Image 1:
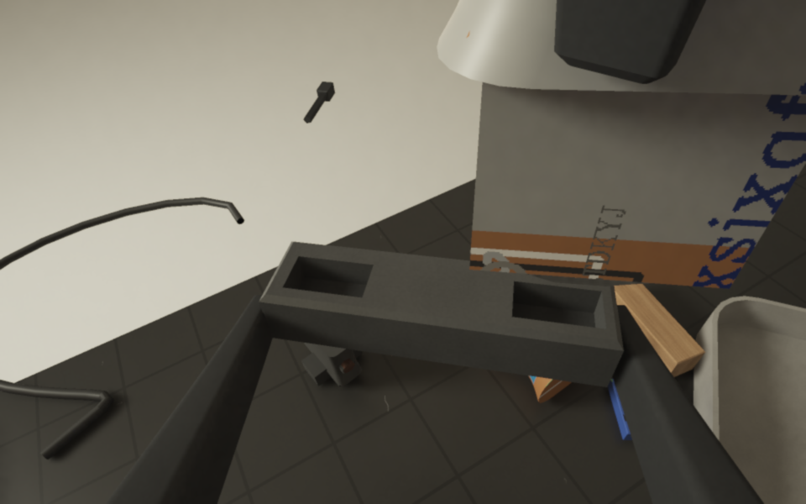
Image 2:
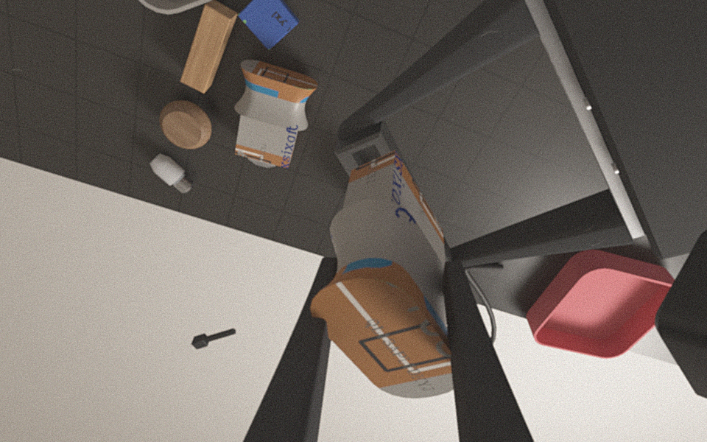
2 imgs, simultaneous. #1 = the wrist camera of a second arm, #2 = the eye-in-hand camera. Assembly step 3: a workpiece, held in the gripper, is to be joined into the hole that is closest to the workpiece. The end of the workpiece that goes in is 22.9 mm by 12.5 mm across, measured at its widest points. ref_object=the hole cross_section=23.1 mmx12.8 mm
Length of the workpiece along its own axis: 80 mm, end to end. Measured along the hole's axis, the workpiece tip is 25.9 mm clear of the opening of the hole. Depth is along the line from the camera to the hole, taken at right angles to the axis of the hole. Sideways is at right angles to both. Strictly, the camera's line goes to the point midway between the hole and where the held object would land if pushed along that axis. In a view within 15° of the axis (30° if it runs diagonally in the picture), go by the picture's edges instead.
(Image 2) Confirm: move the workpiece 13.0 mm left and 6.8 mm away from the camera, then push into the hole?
Not yet. Turn the workpiece 3° clockwise, as seen from its tail end. Then make that move, and slide it straight in.
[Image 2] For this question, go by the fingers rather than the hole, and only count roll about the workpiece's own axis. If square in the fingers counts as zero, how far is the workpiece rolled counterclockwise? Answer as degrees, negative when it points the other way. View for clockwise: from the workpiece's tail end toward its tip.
29
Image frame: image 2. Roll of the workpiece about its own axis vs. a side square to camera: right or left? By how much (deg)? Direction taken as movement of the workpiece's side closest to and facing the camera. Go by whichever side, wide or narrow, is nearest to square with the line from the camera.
Left, 30°
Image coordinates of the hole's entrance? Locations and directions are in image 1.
(557, 303)
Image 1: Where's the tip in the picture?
(578, 274)
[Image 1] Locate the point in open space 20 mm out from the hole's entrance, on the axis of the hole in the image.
(572, 247)
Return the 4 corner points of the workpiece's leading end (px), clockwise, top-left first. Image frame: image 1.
(552, 263), (601, 267), (605, 286), (554, 282)
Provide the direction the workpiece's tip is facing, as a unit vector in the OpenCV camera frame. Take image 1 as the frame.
[0.04, 0.73, 0.68]
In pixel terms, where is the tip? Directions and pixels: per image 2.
(399, 188)
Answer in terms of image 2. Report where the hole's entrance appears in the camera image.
(373, 168)
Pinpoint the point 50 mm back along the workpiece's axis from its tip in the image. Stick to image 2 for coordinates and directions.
(394, 271)
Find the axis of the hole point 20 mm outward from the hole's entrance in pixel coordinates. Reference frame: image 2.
(370, 191)
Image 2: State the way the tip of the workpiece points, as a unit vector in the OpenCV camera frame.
[0.12, -0.63, 0.77]
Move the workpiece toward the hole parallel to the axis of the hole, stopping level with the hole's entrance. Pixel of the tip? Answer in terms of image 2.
(401, 158)
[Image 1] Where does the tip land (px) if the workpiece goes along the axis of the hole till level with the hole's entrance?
(556, 349)
